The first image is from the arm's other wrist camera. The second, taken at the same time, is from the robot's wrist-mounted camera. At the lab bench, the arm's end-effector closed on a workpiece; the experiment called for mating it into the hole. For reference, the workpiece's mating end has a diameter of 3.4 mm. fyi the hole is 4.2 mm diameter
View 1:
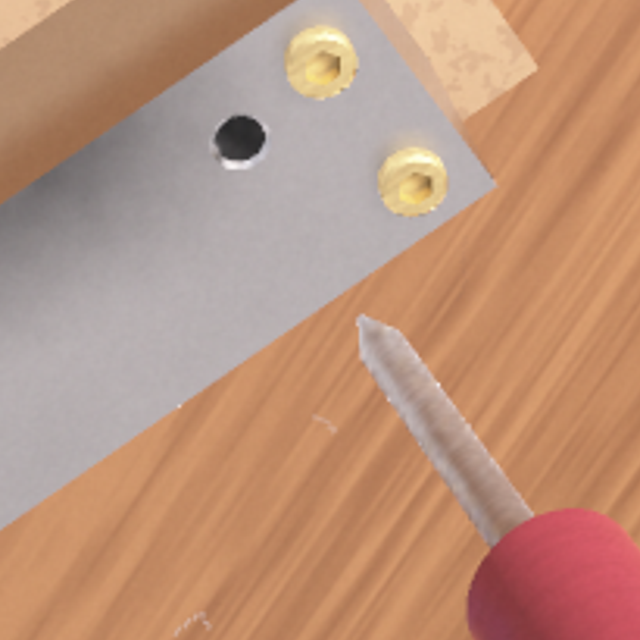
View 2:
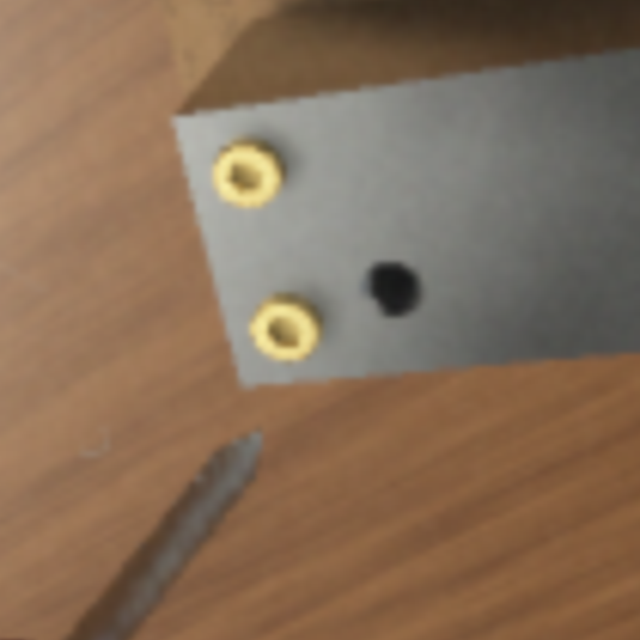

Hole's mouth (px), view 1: (240, 141)
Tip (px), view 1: (361, 317)
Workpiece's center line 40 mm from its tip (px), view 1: (569, 612)
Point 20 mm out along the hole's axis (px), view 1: (285, 262)
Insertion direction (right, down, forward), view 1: [-0.31, -0.42, 0.85]
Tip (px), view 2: (260, 432)
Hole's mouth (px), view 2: (391, 289)
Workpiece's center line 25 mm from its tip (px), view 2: (120, 611)
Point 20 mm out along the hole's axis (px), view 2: (338, 396)
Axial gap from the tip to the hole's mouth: 29.3 mm
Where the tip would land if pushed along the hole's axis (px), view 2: (347, 272)
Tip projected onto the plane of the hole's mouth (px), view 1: (287, 135)
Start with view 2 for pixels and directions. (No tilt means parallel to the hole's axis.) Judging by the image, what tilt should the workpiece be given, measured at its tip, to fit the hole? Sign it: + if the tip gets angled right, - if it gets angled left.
-6°
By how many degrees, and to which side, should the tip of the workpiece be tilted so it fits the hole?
6° to the left
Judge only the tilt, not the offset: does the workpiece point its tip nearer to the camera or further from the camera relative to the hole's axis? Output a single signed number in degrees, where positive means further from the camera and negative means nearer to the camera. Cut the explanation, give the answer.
-5
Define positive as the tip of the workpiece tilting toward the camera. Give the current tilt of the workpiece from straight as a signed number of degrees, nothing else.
5
